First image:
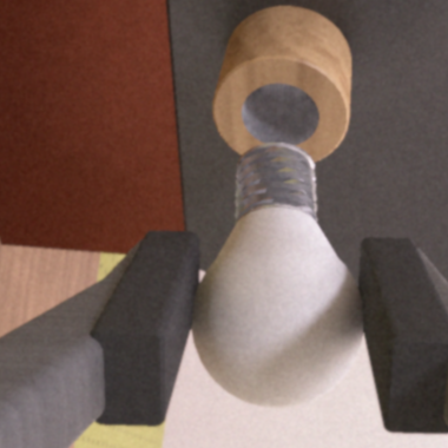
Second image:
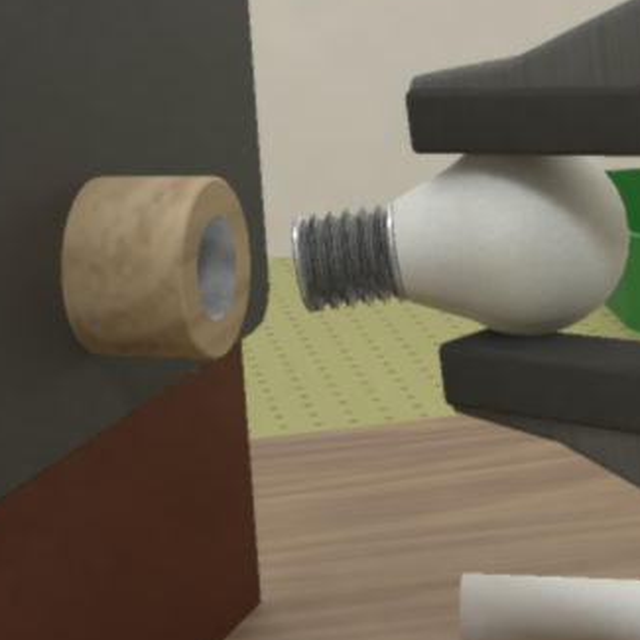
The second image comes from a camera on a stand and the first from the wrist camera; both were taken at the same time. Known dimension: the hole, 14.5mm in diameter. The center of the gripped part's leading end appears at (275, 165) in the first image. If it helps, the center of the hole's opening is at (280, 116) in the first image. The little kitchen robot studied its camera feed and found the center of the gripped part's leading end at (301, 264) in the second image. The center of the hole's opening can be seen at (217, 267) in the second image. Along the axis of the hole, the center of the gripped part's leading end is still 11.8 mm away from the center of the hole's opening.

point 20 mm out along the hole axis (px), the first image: (269, 186)
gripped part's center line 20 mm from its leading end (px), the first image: (276, 262)
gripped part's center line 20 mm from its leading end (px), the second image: (447, 245)
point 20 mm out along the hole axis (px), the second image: (354, 270)
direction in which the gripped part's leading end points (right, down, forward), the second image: [-0.94, 0.16, 0.30]
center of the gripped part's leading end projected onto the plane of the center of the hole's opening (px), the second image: (222, 263)
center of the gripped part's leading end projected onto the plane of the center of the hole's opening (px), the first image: (281, 125)
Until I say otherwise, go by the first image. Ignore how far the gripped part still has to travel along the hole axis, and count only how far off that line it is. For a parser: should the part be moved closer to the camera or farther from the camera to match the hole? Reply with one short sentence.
It should be moved closer to the camera.
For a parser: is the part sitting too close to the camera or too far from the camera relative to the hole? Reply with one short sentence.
It is too far from the camera.
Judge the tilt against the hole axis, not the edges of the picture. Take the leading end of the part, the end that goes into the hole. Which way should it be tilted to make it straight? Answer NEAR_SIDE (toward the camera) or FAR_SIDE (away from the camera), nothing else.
FAR_SIDE
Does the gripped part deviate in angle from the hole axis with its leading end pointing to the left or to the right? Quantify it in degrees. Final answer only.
7° left
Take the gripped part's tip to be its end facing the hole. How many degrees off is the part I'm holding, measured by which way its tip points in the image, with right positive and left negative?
-7°
